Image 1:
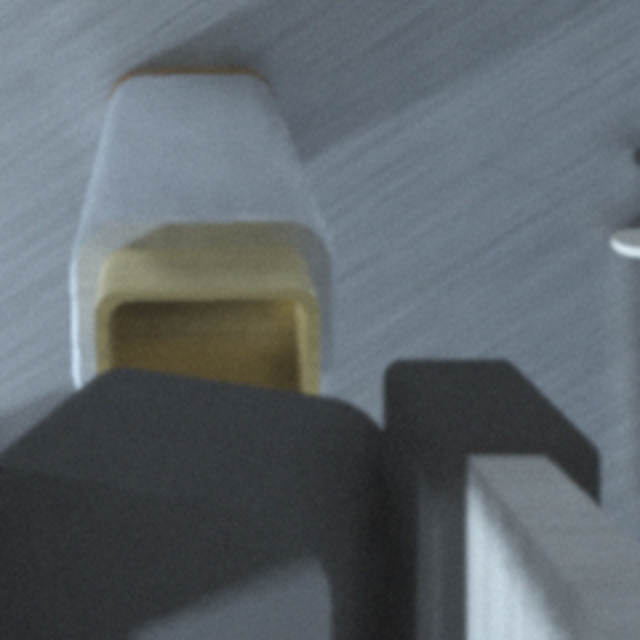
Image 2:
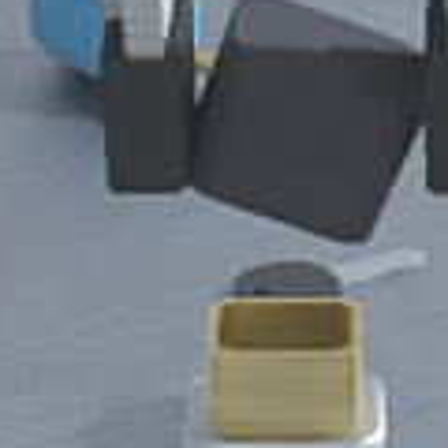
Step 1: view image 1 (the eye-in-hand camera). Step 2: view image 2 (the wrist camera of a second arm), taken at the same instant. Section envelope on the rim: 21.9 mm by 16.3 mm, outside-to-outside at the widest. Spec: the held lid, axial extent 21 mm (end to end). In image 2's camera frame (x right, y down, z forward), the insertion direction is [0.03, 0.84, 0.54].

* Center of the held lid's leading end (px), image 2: (277, 184)
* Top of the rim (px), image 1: (207, 370)
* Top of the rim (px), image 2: (284, 325)
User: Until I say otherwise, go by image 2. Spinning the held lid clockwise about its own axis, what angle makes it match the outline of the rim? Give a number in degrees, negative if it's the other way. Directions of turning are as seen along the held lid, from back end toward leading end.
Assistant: -1
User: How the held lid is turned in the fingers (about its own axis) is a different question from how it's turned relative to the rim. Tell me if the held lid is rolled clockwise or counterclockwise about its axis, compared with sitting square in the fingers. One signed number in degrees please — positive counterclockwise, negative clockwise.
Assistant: -1
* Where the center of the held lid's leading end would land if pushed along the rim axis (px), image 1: (218, 405)
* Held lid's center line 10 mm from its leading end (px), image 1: (185, 569)
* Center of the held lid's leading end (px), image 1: (227, 511)
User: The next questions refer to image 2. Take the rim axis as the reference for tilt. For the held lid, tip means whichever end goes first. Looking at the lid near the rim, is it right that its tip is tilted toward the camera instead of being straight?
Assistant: No
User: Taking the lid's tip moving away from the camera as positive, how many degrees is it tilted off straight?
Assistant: 4°
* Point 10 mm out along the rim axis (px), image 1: (210, 415)
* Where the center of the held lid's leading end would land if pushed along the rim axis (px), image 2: (277, 313)
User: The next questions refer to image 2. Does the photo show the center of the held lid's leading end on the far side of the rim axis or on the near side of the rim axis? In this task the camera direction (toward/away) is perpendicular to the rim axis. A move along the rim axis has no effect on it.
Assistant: Far side
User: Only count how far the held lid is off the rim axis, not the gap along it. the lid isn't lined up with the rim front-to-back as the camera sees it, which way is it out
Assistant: back, away from the camera
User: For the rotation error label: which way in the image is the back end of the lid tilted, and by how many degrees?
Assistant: Right, 21°
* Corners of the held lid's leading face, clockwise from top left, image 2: (189, 116), (370, 179), (370, 255), (176, 188)
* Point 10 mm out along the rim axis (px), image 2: (284, 262)
